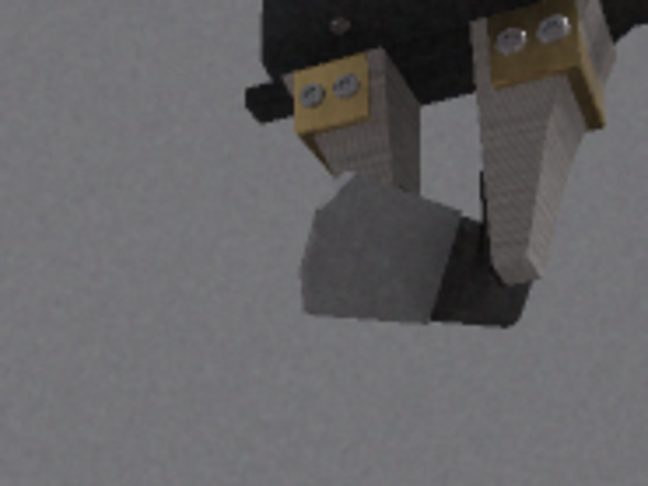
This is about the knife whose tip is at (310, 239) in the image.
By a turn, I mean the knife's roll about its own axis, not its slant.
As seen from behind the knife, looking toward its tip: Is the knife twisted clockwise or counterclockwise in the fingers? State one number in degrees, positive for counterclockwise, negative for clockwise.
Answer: 23

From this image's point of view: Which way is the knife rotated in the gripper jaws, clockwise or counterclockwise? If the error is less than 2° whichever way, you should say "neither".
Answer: Clockwise

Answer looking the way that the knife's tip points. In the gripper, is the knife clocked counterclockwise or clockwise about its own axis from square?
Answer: Counterclockwise
